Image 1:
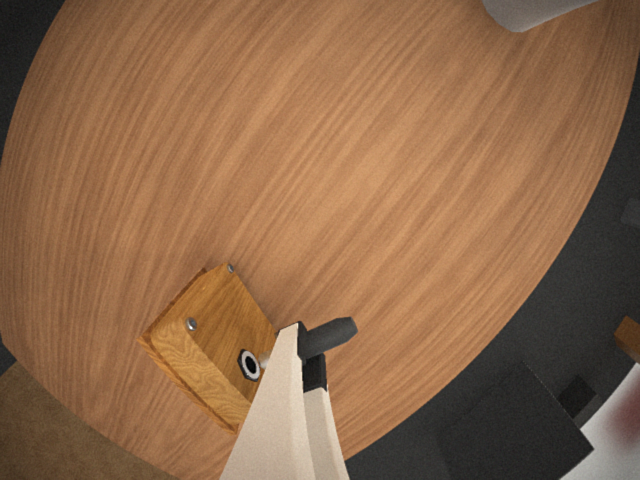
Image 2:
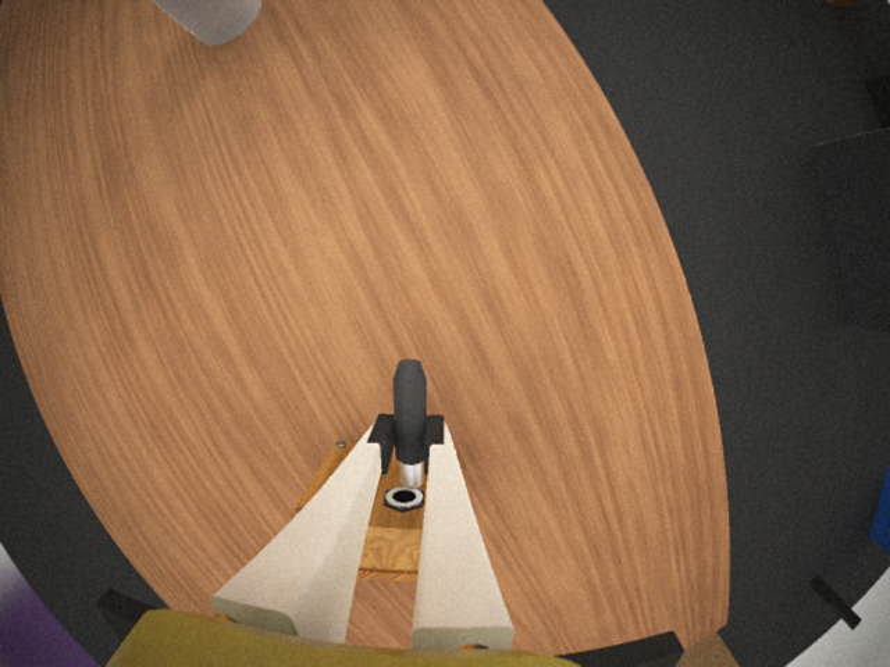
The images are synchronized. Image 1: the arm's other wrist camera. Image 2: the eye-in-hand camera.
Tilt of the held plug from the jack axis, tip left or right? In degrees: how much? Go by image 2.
0 degrees

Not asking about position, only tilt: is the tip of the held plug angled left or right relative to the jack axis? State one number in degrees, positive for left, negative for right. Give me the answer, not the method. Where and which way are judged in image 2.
0

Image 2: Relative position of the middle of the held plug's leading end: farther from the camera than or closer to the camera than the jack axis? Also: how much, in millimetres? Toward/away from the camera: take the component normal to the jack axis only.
2.6 mm farther
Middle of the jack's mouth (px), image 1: (250, 364)
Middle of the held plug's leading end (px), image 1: (262, 362)
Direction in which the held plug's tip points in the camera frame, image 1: [-0.88, 0.45, 0.13]
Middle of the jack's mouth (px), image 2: (404, 496)
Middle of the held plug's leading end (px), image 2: (412, 484)
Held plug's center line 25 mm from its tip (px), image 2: (410, 432)
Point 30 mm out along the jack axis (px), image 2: (401, 435)
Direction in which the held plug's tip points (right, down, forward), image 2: [-0.01, 0.98, 0.20]
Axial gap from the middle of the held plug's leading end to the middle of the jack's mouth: 4.7 mm
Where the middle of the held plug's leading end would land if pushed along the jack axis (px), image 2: (412, 492)
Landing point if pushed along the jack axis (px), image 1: (255, 365)

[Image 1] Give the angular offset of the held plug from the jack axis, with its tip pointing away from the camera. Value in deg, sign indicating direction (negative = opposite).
0

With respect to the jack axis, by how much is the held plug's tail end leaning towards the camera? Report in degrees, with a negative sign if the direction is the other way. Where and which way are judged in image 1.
0
